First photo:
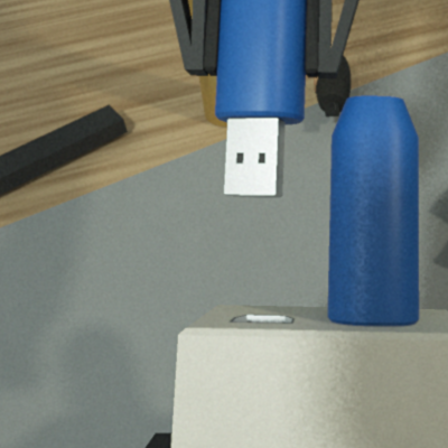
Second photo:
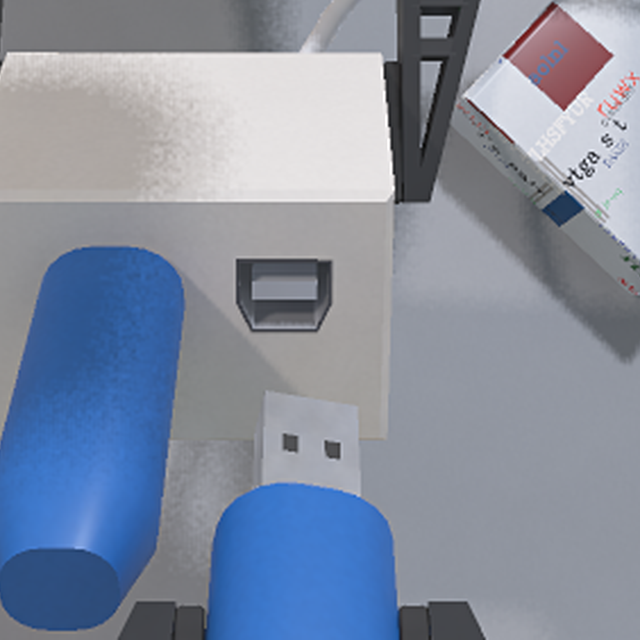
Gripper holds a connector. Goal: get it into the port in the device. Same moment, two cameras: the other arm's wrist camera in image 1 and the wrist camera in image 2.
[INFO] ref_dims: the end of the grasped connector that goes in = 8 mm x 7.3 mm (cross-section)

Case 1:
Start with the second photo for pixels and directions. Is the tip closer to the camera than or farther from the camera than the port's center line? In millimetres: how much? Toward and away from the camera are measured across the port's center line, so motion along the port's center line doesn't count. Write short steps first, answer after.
The second photo: tip at (302, 429), port at (284, 296)
The first photo: tip at (256, 196), port at (263, 319)
Let g be the gap along the axis, d the offset away from the second photo's camera, and s the offset to the right in the second photo
s ≈ 1.8 mm
In the second photo it looks 10.9 mm out along the axis: 0.62 g + 0.78 d - 0.01 s = 10.9
In the first photo it looks 18.1 mm out along the axis: 0.99 g + 0.12 d + 0.01 s = 18.1
Solving: g = 18.3 mm, d = -0.6 mm
=> Closer, 0.6 mm

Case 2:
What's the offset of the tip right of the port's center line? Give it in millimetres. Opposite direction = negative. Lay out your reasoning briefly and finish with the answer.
Tip at (302, 429), port at (284, 296)
Gap along the axis ≈ 18.3 mm
Pushed straight in, it lands at (302, 290)
Its miss has a component of 18.4 px right
Scale that way ≈ 10.26 px/mm
Offset = 18.4 / 10.26 = 1.8 mm
=> 1.8

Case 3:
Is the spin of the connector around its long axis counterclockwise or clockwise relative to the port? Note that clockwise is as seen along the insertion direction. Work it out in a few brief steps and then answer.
Across its tip, its midline runs from (256, 421) to (347, 436)
Matched to the port, that would run from (255, 429) to (349, 429)
So it's rolled about 12° clockwise
=> Clockwise
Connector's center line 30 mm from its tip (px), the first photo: (264, 12)
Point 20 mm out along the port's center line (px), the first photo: (268, 186)
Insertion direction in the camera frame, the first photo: [-0.02, 0.98, -0.21]
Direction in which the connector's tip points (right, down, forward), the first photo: [-0.02, 0.98, -0.21]
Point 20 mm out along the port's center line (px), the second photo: (281, 450)
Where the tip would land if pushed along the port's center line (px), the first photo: (251, 319)
